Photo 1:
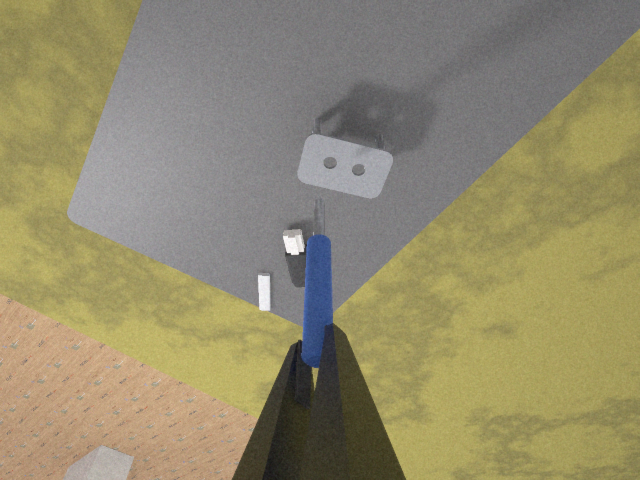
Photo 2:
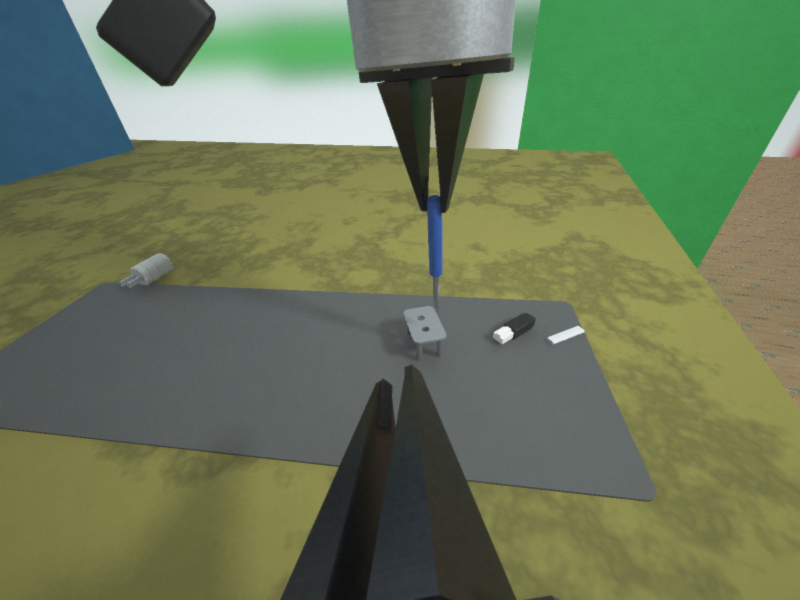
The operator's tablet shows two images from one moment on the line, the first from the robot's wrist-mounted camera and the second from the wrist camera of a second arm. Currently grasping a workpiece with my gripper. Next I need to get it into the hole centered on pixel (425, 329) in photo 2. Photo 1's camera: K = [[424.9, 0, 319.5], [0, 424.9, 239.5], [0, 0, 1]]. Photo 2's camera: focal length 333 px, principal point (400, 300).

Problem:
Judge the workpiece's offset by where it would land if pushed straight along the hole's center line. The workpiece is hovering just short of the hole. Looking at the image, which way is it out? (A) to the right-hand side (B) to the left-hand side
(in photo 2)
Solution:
A
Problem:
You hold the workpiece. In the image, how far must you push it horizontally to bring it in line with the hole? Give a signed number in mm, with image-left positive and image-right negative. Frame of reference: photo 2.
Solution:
+9.6 mm
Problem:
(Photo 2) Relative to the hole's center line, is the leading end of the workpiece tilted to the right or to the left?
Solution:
Right
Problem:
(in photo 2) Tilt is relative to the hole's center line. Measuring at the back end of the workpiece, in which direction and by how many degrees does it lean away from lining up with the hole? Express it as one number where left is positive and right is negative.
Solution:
+2°
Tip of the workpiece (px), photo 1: (319, 195)
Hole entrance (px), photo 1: (330, 162)
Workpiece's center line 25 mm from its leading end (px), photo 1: (319, 223)
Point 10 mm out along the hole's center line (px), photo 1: (329, 172)
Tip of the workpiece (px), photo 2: (436, 313)
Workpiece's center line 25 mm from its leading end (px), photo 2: (436, 289)
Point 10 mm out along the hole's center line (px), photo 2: (425, 320)
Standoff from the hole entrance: 18.6 mm
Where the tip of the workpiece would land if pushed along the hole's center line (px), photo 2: (436, 329)
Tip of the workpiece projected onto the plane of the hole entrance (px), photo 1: (320, 176)
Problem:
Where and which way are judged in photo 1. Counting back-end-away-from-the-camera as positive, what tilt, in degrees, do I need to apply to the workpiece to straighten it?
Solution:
2 degrees
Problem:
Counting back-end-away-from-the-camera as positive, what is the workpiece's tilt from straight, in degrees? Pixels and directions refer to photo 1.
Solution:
-2 degrees
